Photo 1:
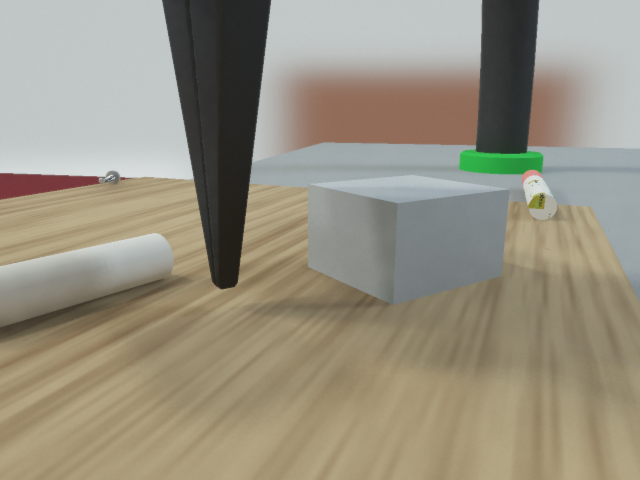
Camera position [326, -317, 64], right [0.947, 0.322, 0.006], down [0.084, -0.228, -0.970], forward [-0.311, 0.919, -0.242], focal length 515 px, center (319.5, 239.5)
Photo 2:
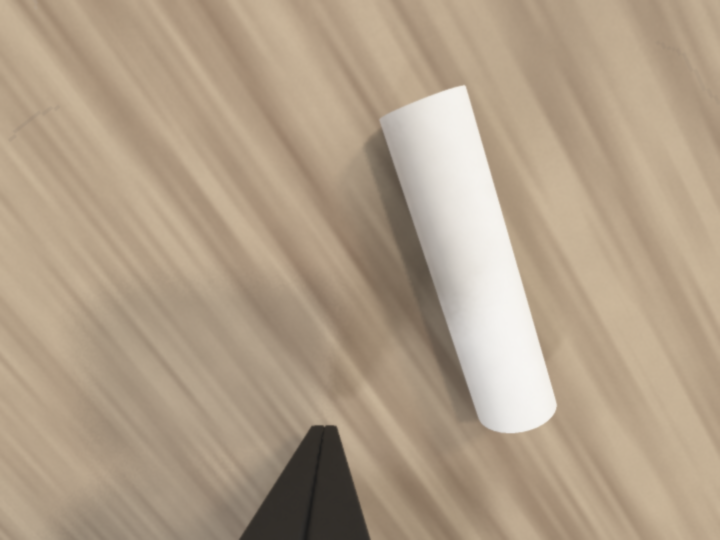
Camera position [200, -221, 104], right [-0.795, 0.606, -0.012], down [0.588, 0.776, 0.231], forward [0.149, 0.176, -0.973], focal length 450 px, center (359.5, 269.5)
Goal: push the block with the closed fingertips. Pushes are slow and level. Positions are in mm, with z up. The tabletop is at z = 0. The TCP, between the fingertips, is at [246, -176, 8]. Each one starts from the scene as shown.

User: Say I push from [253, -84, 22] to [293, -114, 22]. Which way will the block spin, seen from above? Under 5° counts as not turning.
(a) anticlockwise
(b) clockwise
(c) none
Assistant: c

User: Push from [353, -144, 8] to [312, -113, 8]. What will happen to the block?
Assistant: It slides, and turns counterclockwise by about 15° (seen from above).

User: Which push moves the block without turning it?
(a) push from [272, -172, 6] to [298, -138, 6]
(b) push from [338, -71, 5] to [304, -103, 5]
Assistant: (b)

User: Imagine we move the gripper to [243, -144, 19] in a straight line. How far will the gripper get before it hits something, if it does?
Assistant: All the way

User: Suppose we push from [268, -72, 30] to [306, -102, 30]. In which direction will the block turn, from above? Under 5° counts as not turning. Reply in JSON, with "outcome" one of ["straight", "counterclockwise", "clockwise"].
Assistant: {"outcome": "clockwise"}

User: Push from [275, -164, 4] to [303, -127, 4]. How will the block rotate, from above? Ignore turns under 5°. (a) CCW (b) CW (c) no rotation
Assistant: a

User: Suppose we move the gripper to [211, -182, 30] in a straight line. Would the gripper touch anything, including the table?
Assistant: No

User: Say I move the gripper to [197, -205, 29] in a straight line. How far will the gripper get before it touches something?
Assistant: All the way

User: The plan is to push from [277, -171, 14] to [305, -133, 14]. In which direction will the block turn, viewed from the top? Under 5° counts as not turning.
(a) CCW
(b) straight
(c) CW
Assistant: a

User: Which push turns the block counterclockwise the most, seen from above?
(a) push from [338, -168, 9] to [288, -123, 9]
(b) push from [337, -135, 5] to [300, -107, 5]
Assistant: (b)

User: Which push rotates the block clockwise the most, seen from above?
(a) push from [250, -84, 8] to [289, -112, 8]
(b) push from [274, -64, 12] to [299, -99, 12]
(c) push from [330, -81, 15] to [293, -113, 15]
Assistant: (b)
